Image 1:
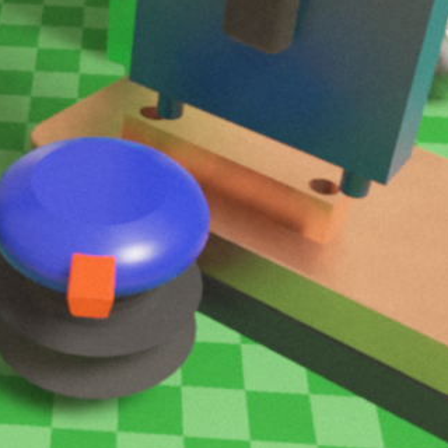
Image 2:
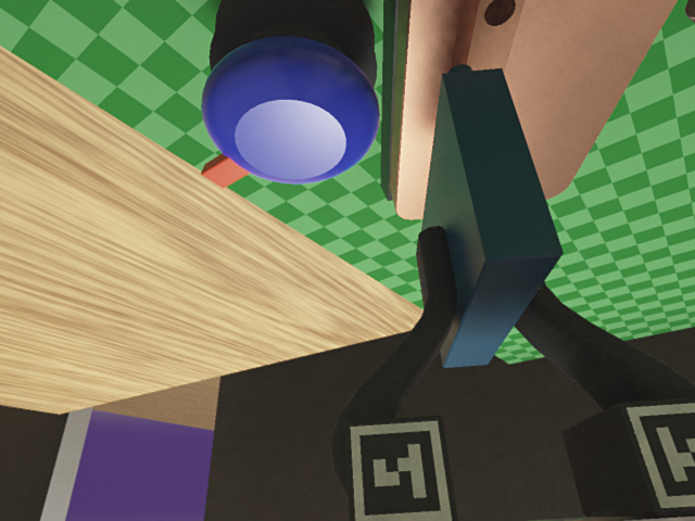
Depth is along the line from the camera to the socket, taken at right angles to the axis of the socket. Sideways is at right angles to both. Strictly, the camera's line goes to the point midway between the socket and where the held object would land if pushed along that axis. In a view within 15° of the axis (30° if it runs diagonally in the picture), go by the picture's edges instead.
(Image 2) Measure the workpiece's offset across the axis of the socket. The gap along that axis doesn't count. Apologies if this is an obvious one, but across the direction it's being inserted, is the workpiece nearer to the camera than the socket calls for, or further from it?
further

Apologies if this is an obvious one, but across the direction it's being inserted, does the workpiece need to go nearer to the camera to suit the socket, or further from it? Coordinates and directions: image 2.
nearer

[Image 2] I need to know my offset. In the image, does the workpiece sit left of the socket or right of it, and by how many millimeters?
Left of it, 13 mm

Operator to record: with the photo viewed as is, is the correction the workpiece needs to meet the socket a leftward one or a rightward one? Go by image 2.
Rightward

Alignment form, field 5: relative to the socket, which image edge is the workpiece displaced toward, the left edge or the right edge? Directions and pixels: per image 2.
Left edge

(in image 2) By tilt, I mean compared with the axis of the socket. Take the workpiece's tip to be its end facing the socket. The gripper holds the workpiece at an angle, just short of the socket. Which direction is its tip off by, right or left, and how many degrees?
Right, 4.7 degrees
